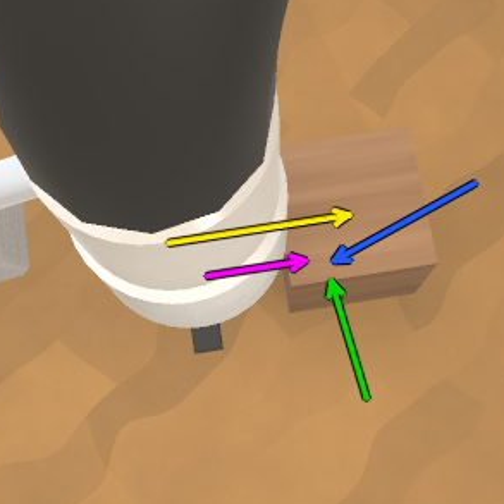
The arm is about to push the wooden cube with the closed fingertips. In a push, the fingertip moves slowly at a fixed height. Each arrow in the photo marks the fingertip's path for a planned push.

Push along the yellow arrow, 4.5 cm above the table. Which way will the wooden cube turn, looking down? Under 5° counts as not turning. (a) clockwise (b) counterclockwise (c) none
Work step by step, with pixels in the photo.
The push goes from (168, 243) to (348, 215).
In the photo, it goes mostly right.
The center of mass is at (345, 224). Projected to the push's height, it's at (348, 215).
The push's line passes through the center of mass.
Pushing right, through the center of mass, slides it with almost no turn.
Answer: c
